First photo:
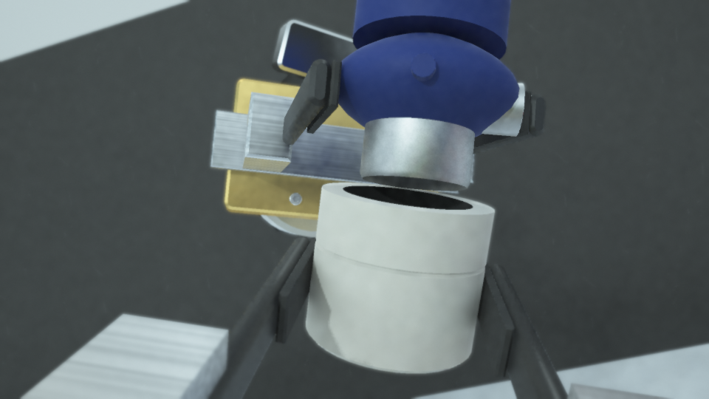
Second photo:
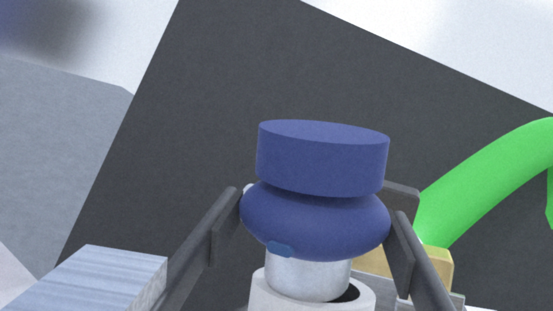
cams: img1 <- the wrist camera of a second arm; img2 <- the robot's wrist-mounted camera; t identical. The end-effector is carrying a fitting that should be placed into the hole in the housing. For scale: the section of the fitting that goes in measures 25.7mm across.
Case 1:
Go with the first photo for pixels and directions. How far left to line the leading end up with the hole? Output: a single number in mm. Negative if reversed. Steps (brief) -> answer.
Leading end at (413, 183), hole at (407, 196)
Gap along the axis ≈ 2.6 mm
Pushed straight in, it lands at (412, 194)
Its miss has a component of 4.6 px right
Scale that way ≈ 4.37 px/mm
Offset = 4.6 / 4.37 = 1.1 mm
=> 1.1
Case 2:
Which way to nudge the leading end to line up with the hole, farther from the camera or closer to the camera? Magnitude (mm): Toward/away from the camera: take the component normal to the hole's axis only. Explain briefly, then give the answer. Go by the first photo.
The first photo: leading end at (413, 183), hole at (407, 196)
The second photo: leading end at (305, 279), hole at (313, 284)
Let g be the gap along the axis, d the offset away from the first photo's camera, and s the offset to the right in the first photo
s ≈ 1.1 mm
In the first photo it looks 3.2 mm out along the axis: 0.99 g + 0.12 d = 3.2
In the second photo it looks 1.1 mm out along the axis: 0.95 g - 0.29 d + 0.08 s = 1.1
Solving: g = 2.6 mm, d = 5.1 mm
=> closer, 5.1 mm
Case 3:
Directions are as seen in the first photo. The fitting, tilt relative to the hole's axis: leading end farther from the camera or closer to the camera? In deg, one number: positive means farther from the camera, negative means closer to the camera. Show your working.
If it were straight, the fitting would be seen about 85° from end-on
It's seen about 96° from end-on
Its rear end leans 96 - 85 = 11° farther from the camera, so its leading end points closer to the camera
=> -11
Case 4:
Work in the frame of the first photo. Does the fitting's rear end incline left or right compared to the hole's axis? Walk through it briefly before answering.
Leading end at (413, 183)
30 mm back along its center line: (426, 58)
If it were straight, that would be at (432, 52)
The difference has a component of 5.1 px left
At about 4.34 px/mm, that's 5.1 / 4.34 = 1.2 mm
Its rear end leans asin(1.2 / 30) = 2° that way, so its leading end points right
=> left
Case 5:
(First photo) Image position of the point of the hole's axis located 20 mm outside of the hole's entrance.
(420, 107)
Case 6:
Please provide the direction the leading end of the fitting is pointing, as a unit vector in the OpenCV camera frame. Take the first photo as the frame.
[-0.11, 0.99, -0.07]
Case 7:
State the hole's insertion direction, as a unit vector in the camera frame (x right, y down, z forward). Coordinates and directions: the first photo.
[-0.13, 0.98, 0.14]
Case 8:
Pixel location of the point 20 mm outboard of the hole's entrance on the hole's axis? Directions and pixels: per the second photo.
(322, 221)
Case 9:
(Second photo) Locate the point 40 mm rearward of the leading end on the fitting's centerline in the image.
(321, 151)
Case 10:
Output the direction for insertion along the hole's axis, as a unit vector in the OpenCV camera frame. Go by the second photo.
[-0.14, 0.99, 0.02]
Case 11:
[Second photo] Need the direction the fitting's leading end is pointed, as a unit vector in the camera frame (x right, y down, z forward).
[-0.09, 0.97, 0.23]
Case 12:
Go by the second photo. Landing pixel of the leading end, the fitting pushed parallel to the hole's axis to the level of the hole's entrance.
(304, 287)
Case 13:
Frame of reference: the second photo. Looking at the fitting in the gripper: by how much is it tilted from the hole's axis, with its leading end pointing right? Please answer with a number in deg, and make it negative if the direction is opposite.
1
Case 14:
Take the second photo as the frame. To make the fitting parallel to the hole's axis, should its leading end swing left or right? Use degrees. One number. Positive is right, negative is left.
-1
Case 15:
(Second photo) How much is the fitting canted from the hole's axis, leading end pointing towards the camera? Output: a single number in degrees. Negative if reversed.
-12
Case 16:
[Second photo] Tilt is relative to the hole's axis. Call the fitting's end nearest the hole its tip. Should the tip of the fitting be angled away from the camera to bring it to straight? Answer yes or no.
no
